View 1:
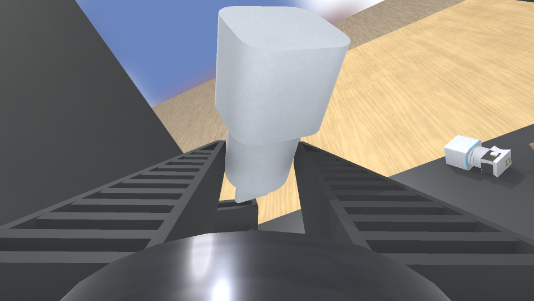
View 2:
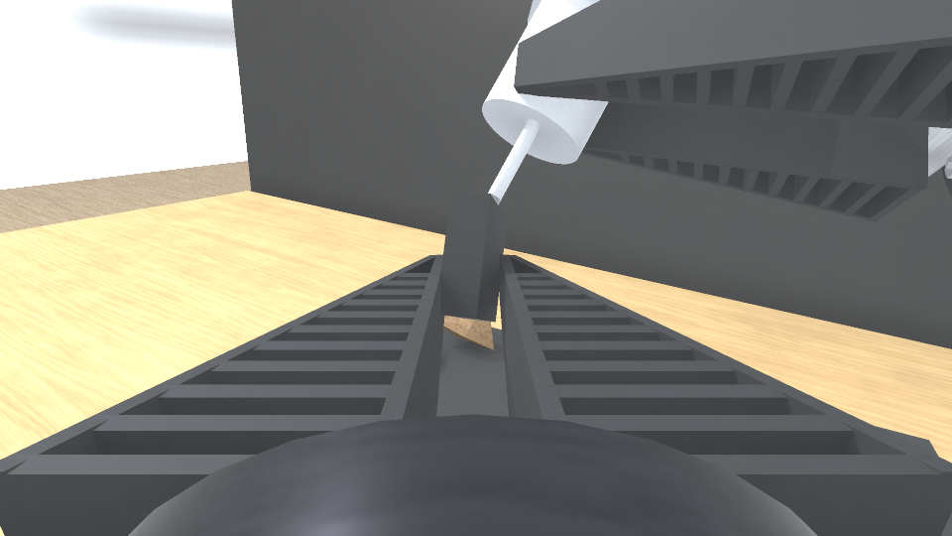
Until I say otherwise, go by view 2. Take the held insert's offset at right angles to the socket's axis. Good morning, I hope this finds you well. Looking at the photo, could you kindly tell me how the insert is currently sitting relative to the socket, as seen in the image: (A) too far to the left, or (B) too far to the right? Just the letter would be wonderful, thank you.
B
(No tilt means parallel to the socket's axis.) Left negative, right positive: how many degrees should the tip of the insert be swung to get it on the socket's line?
22°
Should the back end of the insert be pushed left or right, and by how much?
Left, 22°
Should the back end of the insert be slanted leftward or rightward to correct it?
It should be slanted leftward.
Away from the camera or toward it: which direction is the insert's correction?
Toward the camera.
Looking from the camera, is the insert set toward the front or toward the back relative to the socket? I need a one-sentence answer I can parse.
It is set toward the back.
